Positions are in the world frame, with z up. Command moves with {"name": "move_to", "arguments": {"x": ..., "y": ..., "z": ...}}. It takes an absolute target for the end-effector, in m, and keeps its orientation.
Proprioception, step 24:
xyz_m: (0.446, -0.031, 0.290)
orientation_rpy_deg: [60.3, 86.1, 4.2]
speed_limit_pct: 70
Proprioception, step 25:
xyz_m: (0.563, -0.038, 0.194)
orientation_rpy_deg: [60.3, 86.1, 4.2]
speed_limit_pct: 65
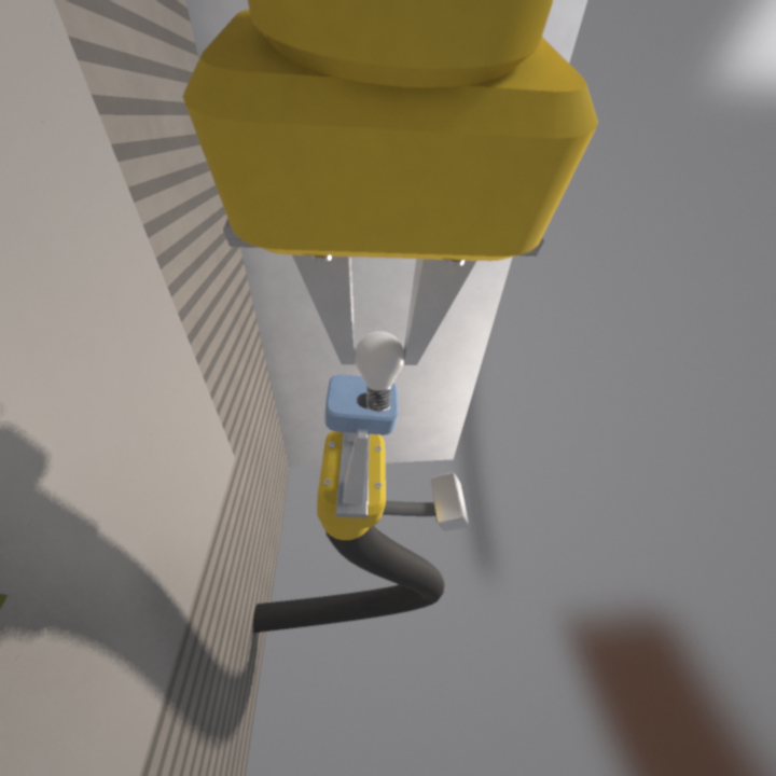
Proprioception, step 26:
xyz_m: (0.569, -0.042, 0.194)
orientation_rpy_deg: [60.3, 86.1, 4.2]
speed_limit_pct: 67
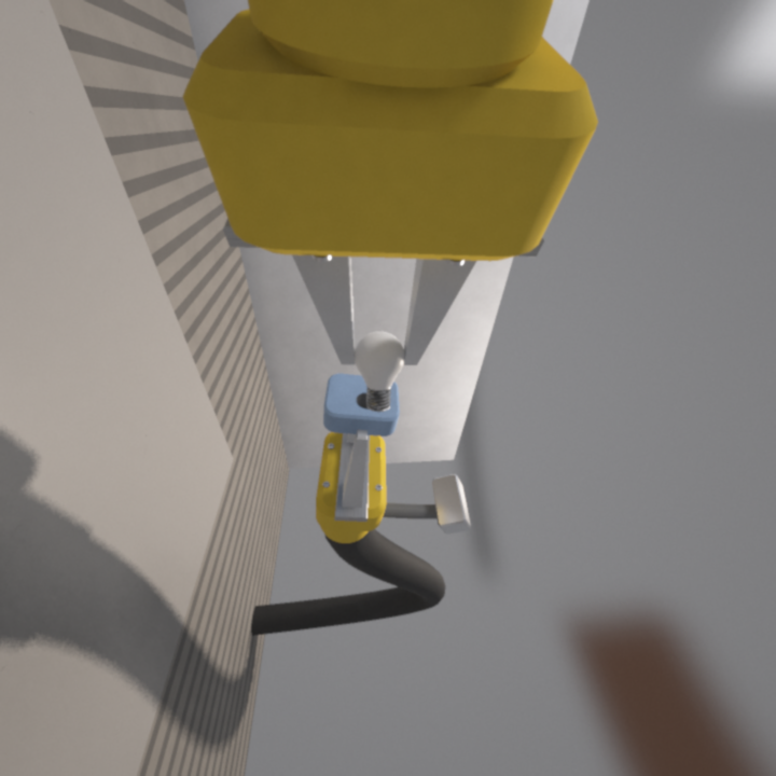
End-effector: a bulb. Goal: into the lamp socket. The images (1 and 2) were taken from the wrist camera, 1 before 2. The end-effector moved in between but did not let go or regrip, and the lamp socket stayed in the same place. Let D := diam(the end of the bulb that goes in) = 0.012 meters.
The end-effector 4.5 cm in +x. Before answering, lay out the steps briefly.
Now at (0.569, -0.042, 0.194)
Move by (0.045, 0.000, 0.000)
x: 0.569 + 0.045 = 0.614
y: -0.042 + 0.000 = -0.042
z: 0.194 + 0.000 = 0.194
Final answer: {"name": "move_to", "arguments": {"x": 0.614, "y": -0.042, "z": 0.194}}
